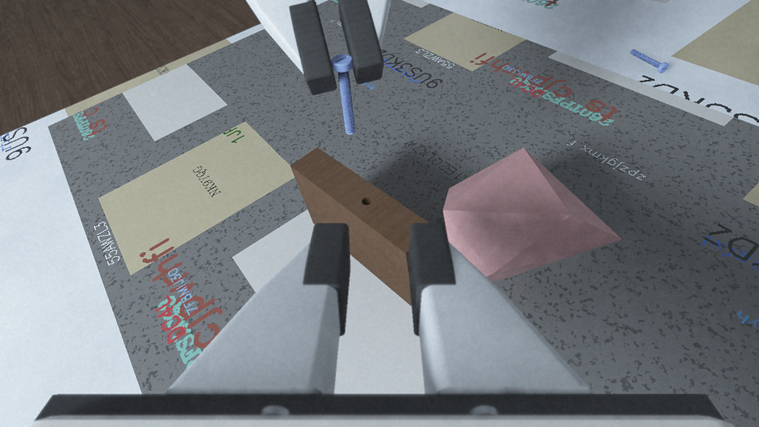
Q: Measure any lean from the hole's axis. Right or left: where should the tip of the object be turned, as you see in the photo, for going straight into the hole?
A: right
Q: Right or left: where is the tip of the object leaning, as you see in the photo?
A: left
